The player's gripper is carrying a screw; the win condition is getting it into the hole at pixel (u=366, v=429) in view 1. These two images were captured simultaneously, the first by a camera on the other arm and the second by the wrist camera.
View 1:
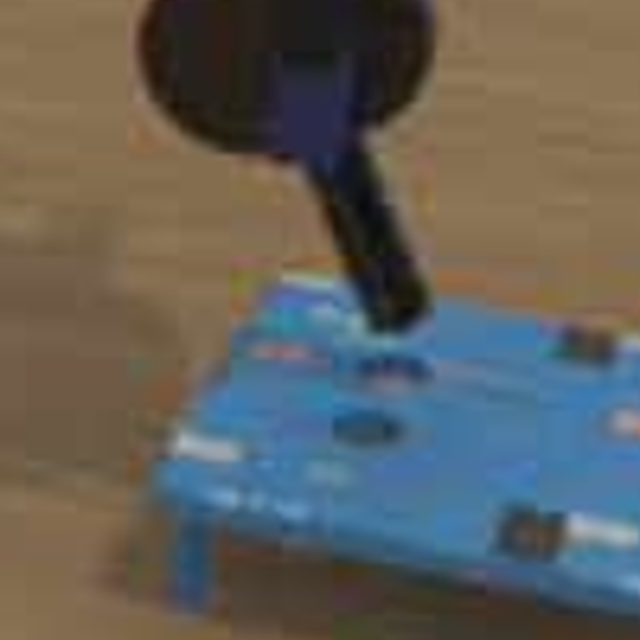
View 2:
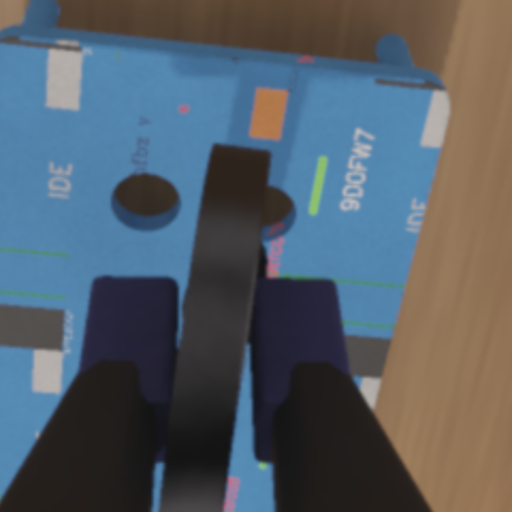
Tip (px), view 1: (401, 318)
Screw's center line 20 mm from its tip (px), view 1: (352, 198)
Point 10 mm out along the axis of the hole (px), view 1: (373, 366)
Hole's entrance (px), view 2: (145, 202)
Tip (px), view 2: (233, 259)
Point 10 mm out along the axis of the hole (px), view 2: (142, 241)
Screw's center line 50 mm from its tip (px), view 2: (213, 358)
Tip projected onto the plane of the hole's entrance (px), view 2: (232, 216)
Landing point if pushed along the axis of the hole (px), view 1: (394, 385)
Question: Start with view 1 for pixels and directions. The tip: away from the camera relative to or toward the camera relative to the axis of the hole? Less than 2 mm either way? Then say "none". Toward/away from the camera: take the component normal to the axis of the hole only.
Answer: Away
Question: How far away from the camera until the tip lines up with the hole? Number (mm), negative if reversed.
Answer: -12.8
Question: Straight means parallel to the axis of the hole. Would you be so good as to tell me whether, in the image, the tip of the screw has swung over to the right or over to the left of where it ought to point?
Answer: It has swung 25° over to the right.
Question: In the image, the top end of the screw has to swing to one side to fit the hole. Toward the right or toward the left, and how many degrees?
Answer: Toward the right, 25°
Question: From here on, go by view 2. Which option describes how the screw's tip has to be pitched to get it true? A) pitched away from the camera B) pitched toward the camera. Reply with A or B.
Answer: B
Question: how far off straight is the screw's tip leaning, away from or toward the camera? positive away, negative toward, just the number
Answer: +25°
